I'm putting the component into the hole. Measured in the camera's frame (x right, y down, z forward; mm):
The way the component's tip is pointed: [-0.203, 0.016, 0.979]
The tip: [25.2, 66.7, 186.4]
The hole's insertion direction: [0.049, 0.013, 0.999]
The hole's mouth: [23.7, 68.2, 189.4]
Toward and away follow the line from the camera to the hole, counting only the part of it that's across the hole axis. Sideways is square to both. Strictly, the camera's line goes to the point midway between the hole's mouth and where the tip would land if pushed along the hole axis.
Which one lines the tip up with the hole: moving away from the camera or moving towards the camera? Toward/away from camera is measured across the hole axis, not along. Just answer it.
Away

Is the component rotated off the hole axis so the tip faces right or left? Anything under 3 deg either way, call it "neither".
Left

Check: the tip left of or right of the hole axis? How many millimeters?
2.0 mm right
